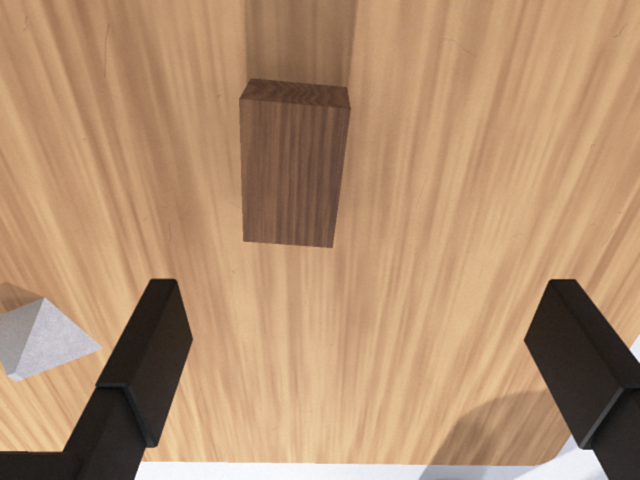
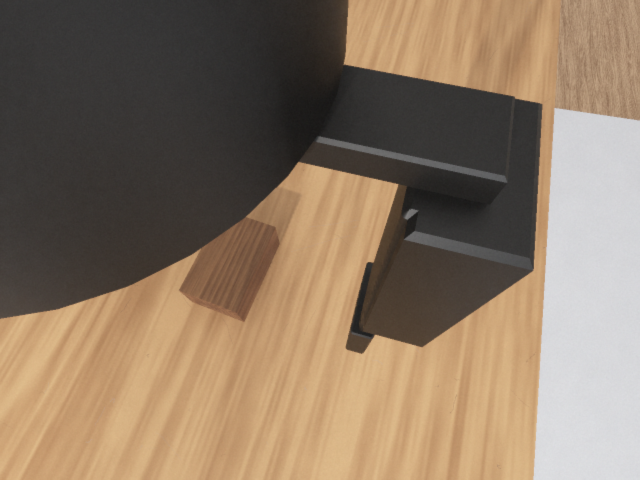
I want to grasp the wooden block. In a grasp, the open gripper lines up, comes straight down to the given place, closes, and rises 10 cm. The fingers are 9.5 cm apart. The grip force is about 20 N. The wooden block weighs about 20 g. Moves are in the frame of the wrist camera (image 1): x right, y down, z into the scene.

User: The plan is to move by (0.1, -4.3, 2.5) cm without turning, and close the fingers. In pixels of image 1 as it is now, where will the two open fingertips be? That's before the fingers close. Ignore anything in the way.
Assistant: (214, 170) and (499, 170)

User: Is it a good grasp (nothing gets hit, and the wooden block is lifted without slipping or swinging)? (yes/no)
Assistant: yes

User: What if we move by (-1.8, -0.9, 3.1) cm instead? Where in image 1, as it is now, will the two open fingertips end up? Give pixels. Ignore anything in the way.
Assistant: (164, 268) and (436, 268)
